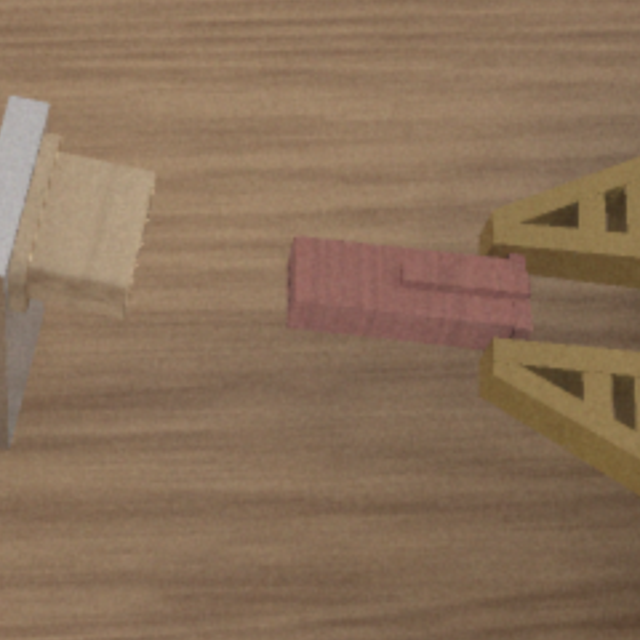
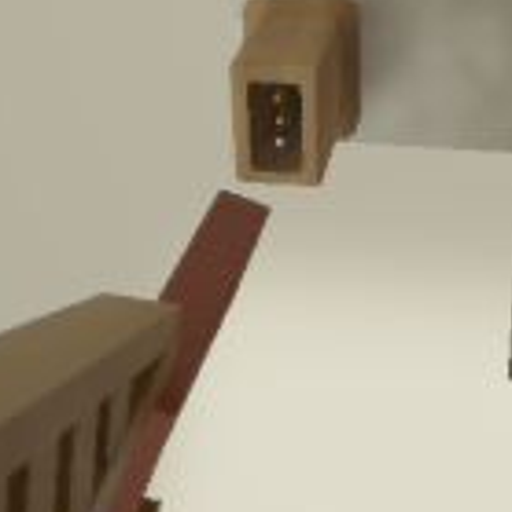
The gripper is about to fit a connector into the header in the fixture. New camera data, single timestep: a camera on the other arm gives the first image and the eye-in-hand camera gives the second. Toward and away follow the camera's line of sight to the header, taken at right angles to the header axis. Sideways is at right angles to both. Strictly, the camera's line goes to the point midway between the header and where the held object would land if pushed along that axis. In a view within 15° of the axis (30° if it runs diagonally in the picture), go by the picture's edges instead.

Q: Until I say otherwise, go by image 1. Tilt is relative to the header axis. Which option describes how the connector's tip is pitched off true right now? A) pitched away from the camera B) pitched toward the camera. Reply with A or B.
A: B
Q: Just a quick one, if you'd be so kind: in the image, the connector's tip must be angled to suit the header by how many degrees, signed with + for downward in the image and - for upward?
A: -6°
